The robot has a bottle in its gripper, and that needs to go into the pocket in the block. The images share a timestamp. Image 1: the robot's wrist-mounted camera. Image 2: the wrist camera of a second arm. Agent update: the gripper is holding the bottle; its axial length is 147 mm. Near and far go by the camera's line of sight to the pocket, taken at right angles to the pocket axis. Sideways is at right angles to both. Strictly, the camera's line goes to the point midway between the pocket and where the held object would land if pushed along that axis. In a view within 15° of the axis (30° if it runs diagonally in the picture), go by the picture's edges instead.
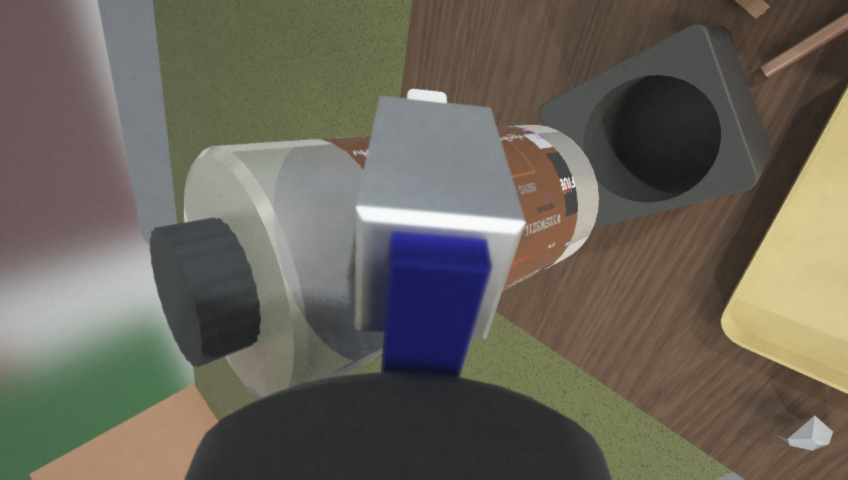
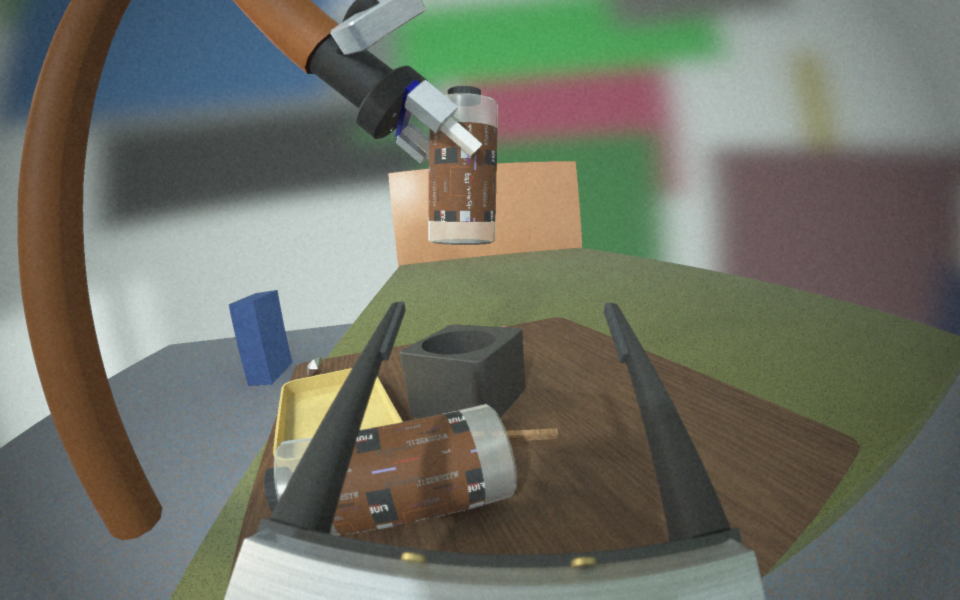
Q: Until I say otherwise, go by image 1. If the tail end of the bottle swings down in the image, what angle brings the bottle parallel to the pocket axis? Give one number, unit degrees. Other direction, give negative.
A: 7
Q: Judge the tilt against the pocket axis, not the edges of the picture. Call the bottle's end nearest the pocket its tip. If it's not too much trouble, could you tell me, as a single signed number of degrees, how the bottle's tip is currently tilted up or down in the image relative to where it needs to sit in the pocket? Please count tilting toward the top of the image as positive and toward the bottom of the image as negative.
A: -7°
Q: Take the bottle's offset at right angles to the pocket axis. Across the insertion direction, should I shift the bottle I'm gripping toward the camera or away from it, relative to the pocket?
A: I should shift it toward the camera.
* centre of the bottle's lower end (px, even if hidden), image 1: (531, 196)
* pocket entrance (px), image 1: (645, 142)
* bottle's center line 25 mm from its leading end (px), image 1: (499, 205)
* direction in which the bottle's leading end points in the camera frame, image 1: [0.70, -0.22, 0.67]
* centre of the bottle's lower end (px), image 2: (461, 241)
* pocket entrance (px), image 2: (458, 341)
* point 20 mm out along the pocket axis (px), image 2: (456, 320)
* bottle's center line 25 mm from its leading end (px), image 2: (462, 215)
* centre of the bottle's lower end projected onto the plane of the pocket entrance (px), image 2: (470, 334)
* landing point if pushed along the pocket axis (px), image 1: (605, 155)
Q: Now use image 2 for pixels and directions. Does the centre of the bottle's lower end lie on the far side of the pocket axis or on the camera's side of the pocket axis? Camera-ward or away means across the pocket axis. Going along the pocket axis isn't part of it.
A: far side
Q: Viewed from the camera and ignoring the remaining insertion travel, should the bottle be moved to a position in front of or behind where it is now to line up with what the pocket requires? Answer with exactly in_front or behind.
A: in_front
